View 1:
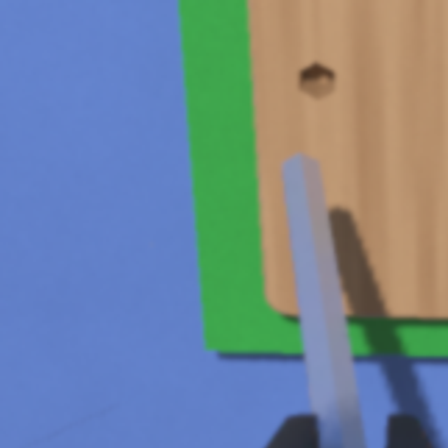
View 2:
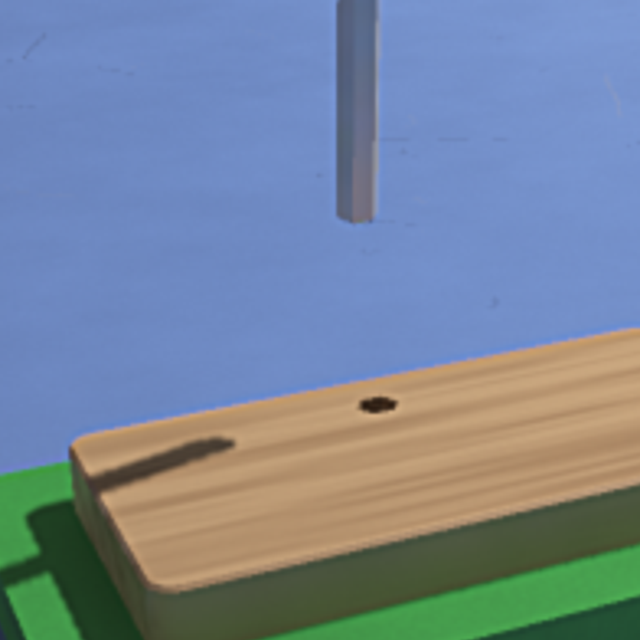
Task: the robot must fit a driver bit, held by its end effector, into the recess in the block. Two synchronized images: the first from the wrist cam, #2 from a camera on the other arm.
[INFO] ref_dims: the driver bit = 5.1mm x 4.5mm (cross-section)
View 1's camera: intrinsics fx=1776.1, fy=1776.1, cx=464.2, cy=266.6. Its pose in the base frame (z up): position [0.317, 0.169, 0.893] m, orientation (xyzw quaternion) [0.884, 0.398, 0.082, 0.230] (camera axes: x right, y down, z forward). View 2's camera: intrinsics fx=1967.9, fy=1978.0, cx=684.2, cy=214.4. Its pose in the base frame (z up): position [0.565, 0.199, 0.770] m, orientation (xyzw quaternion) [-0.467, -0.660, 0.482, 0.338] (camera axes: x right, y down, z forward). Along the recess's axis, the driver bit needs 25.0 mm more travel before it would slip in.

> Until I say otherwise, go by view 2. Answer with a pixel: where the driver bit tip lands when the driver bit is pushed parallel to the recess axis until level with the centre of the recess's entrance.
(367, 409)

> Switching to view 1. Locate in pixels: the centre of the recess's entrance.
(317, 81)

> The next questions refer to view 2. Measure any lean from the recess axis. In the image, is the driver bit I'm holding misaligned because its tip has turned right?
No

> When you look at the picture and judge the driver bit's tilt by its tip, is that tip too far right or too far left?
The tip is too far left.

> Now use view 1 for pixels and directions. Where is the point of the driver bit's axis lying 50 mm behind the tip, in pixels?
(332, 385)

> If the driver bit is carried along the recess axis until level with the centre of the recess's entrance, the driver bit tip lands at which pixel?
(323, 91)

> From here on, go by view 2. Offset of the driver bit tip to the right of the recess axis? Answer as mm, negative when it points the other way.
-1

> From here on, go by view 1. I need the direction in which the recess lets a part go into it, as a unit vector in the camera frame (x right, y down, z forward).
[0.04, -0.47, 0.88]

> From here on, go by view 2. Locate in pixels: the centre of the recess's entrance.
(377, 404)

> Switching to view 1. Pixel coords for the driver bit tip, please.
(300, 170)

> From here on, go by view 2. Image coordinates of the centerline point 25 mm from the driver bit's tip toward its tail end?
(358, 19)

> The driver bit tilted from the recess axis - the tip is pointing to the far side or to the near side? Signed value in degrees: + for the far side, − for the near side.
10

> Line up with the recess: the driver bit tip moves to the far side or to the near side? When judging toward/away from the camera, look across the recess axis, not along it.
far side

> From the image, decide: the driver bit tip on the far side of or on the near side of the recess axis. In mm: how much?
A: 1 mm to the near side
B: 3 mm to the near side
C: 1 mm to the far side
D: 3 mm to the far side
A

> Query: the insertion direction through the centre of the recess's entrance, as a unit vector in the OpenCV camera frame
[0.00, 0.95, 0.31]

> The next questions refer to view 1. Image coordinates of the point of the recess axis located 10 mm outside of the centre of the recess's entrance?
(308, 110)

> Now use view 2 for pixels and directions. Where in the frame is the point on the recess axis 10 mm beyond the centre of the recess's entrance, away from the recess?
(373, 329)

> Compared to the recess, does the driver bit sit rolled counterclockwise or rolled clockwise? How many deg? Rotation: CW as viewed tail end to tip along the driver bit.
0°

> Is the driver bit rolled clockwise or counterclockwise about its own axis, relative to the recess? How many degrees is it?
0°

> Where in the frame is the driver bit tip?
(356, 215)

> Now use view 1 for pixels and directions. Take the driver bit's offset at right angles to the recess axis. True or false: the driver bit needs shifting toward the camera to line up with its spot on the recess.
True

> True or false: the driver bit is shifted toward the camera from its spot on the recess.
False
